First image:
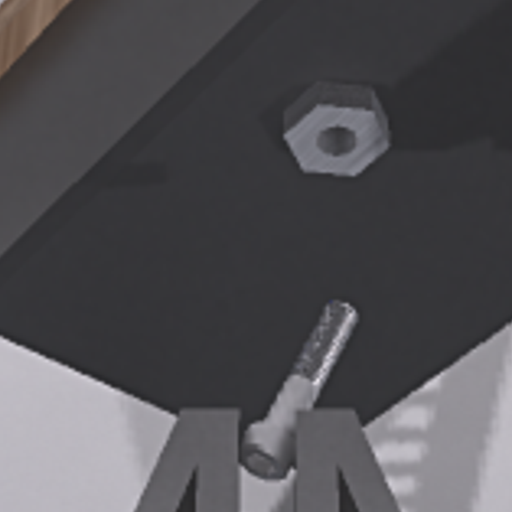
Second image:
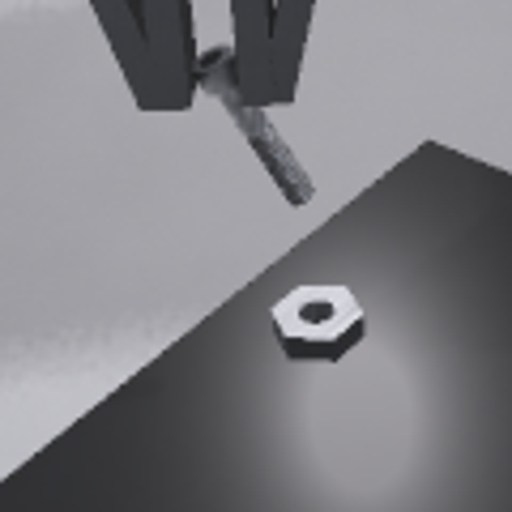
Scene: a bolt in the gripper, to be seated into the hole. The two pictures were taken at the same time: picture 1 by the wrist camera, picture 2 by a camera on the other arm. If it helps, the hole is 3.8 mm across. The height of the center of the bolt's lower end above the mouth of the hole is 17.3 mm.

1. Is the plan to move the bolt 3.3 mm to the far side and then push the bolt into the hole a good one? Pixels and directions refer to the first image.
Not yet. That move goes the wrong way. Swing the bolt's rear end 23 deg right and 2 deg to the far side, pivoting on its leading end. Move the bolt 3.3 mm to the near side. Then slide it straight in.
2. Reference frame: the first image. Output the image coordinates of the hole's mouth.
(337, 141)
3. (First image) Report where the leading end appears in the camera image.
(342, 312)
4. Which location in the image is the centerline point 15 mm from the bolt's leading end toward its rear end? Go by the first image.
(273, 441)
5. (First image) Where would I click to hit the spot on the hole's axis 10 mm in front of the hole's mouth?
(339, 223)
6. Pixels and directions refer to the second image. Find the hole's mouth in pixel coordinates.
(316, 311)
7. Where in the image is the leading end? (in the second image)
(302, 196)
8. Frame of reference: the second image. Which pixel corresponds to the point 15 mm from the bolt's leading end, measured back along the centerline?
(225, 80)
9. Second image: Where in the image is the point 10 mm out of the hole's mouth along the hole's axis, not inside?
(308, 235)
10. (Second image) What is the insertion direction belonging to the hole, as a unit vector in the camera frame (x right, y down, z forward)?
[0.06, 0.77, 0.64]
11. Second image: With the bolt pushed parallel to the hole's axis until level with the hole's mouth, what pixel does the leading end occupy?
(317, 332)
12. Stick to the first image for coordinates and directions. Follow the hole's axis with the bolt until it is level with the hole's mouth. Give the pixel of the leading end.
(337, 166)
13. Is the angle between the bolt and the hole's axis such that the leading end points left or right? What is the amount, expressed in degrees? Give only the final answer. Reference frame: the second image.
right, 23 deg
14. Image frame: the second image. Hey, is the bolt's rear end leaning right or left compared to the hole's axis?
left
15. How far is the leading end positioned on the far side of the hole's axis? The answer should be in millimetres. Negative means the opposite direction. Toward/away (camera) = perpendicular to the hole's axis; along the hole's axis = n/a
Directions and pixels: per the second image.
-3.3
